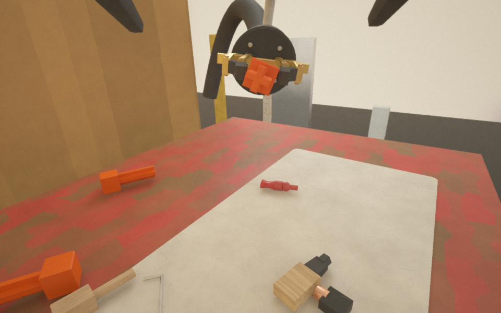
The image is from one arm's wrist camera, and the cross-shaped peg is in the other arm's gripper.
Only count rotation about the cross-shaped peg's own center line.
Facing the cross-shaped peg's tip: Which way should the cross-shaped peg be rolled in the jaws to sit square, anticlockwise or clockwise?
anticlockwise
